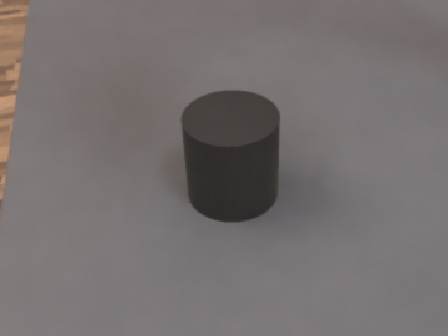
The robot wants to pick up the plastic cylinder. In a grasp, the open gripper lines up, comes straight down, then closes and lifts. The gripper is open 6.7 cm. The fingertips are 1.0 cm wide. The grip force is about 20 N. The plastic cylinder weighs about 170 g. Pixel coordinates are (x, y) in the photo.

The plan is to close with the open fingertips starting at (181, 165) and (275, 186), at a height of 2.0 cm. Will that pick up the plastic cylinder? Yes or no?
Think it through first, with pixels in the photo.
Way in: clear.
The fingers overlap it by 4.2 cm from their tips.
Width at the pads: 6.1 cm
Once gripped, the pads press on it about 5° from head-on.
Weight: about 170 g
Center of mass: (231, 155), 0.8 cm horizontally from the middle of where it's gripped
The pads can hold that.
Answer: Yes
